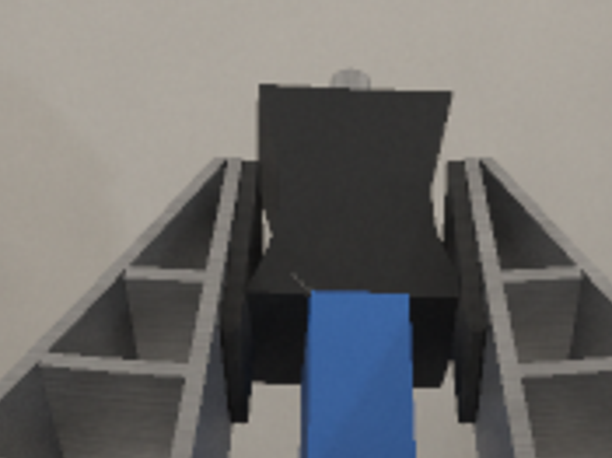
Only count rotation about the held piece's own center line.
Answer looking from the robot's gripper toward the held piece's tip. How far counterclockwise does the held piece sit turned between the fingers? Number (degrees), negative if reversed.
-4
